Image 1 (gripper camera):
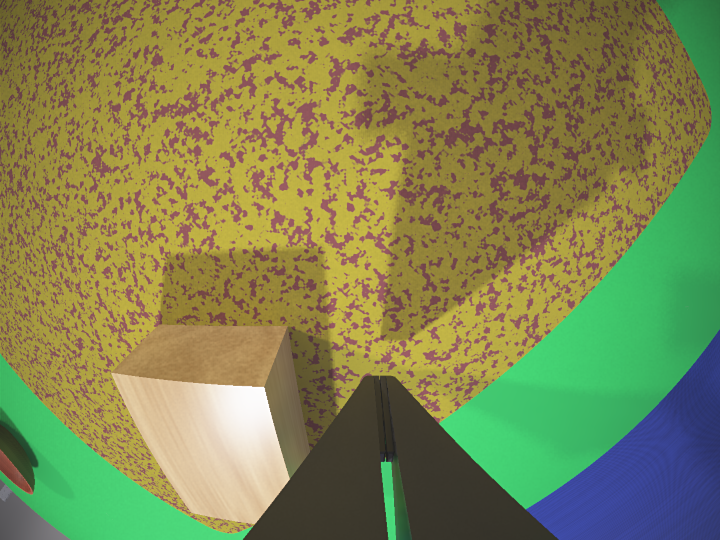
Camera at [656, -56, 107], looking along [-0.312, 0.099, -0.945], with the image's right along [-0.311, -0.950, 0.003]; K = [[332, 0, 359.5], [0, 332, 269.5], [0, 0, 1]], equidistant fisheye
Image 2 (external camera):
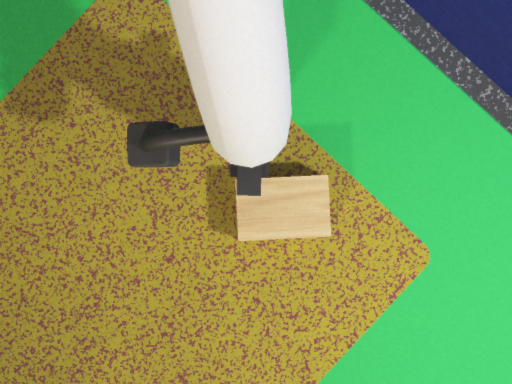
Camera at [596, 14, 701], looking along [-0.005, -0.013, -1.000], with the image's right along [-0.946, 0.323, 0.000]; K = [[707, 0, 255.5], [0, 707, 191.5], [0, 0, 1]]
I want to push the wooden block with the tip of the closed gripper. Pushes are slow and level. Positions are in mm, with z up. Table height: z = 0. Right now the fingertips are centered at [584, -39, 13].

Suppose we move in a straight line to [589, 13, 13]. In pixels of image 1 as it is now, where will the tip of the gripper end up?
[245, 398]

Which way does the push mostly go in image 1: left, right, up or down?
left

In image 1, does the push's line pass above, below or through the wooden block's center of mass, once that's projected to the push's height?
Above it

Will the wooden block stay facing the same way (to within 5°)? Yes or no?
No
